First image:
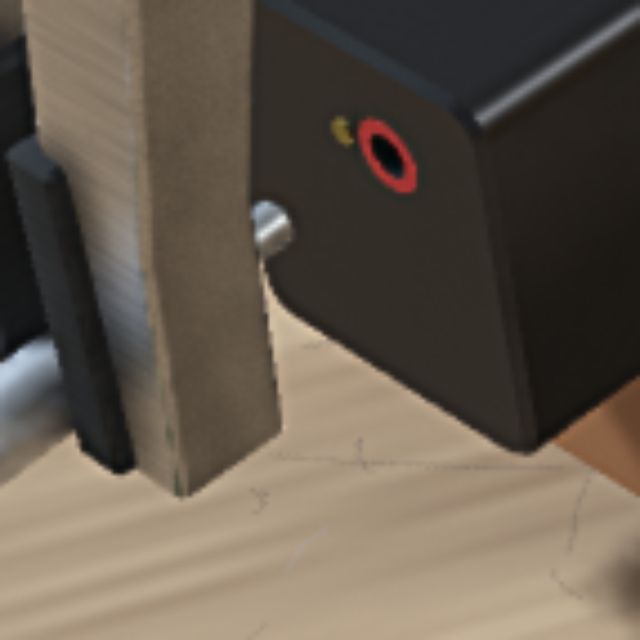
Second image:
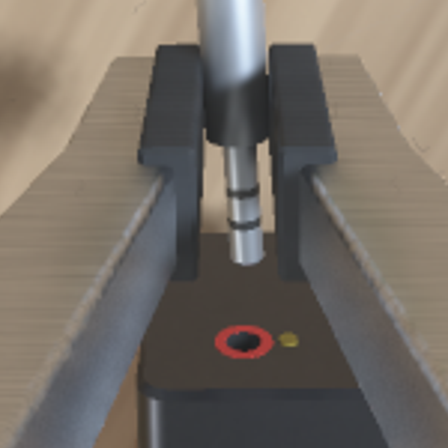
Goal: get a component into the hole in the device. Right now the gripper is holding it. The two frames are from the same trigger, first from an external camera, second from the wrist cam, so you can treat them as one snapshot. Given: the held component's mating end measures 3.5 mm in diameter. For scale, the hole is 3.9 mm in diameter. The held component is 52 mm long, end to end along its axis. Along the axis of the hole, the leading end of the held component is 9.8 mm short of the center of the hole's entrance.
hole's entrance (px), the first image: (388, 156)
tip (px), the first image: (281, 218)
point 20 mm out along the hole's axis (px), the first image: (174, 298)
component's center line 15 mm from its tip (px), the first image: (124, 334)
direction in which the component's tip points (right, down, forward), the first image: [0.62, -0.51, 0.59]
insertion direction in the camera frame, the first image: [0.66, -0.48, 0.57]
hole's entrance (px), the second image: (243, 341)
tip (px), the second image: (247, 260)
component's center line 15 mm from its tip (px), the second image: (238, 125)
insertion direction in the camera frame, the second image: [0.02, 0.98, 0.22]
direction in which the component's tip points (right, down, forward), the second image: [0.07, 0.98, 0.21]
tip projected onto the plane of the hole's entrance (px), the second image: (248, 343)
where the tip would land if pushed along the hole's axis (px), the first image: (383, 150)
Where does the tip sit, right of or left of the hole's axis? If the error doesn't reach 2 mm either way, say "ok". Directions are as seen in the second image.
ok
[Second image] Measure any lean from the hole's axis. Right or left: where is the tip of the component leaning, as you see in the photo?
right
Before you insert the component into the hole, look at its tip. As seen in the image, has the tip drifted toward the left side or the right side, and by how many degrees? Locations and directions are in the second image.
The right side, 3 degrees
